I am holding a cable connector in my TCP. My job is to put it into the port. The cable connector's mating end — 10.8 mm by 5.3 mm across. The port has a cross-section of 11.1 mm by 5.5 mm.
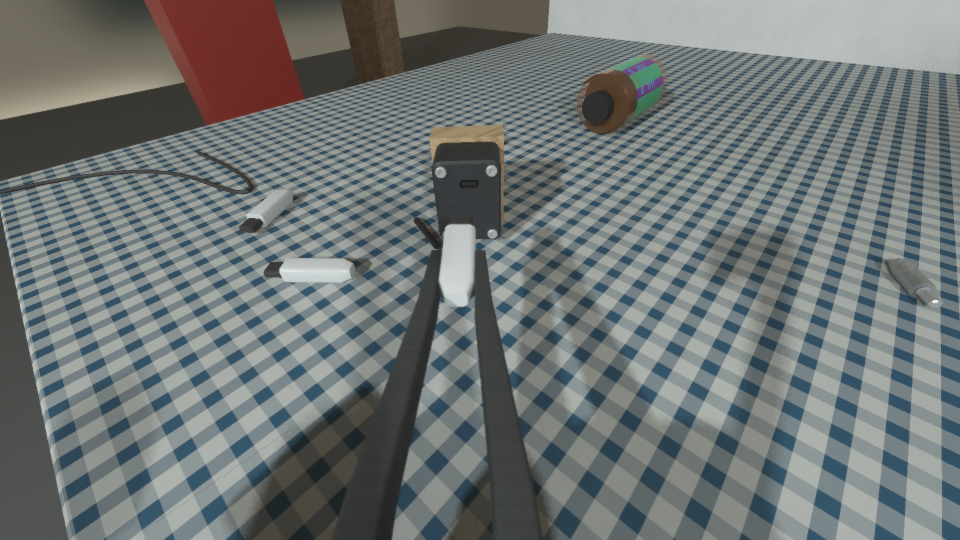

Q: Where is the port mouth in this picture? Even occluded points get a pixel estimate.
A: [469, 184]

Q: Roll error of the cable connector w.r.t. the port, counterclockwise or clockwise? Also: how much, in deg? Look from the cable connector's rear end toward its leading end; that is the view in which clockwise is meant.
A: Clockwise, 2°

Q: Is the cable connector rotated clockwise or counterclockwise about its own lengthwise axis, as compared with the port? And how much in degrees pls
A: Clockwise, 2°

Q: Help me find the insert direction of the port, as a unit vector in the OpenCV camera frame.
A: [0.00, -0.65, 0.76]

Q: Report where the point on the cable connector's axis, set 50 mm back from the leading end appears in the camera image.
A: [456, 295]

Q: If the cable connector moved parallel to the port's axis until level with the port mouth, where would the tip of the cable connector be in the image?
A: [464, 172]

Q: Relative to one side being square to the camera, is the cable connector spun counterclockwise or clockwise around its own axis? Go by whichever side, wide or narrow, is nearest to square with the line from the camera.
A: Counterclockwise

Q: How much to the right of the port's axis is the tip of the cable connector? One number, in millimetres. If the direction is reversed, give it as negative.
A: -3

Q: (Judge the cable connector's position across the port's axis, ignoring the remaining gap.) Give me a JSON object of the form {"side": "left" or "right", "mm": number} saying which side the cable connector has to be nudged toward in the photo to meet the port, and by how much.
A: {"side": "right", "mm": 3}

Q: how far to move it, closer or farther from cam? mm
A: farther, 7 mm

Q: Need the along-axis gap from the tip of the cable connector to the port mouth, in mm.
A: 49 mm
